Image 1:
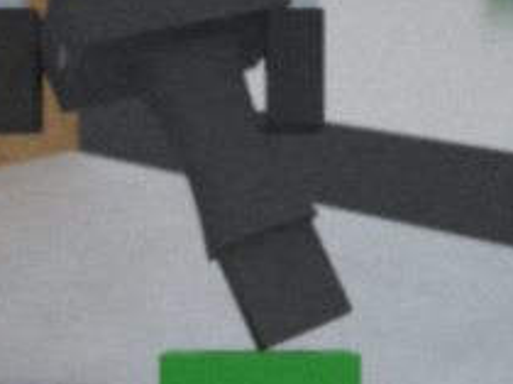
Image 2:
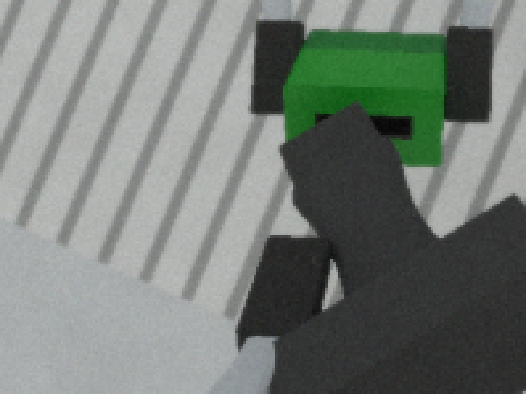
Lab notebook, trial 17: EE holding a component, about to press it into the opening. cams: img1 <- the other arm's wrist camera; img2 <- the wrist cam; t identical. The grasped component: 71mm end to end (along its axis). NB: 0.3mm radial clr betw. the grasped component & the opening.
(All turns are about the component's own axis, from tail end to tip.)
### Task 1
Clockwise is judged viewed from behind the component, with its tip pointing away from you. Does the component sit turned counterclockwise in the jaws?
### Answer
yes
